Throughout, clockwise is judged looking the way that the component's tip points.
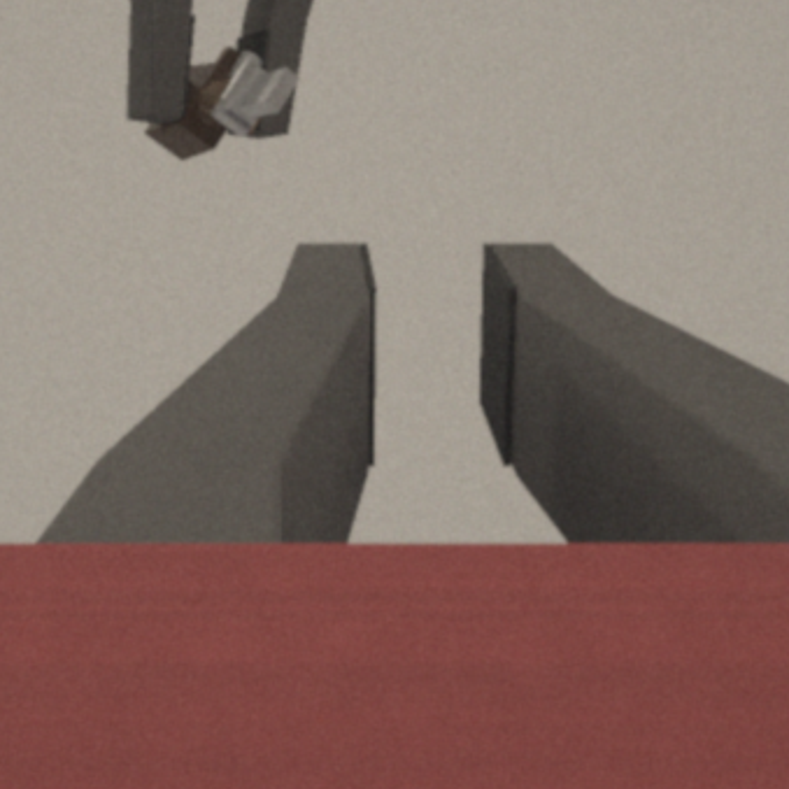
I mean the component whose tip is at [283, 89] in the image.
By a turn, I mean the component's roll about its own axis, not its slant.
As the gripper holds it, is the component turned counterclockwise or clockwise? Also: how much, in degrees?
Counterclockwise, 28°
